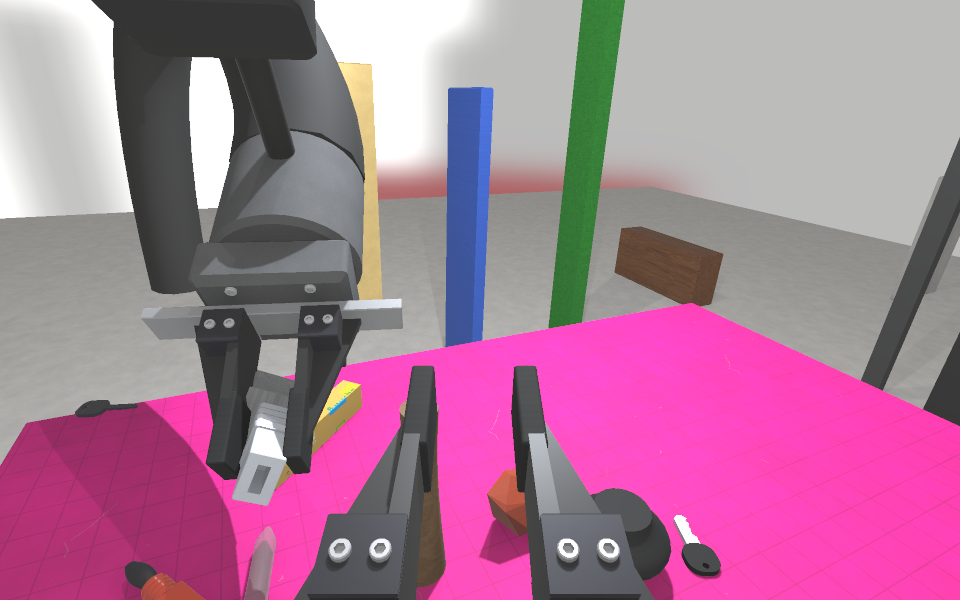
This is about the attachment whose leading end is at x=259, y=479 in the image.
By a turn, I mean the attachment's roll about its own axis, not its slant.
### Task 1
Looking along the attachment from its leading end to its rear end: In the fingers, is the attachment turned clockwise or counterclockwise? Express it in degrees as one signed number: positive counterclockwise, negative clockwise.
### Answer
-25

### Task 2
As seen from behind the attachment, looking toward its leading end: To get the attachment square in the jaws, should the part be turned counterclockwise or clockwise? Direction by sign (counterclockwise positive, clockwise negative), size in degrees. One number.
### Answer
-25
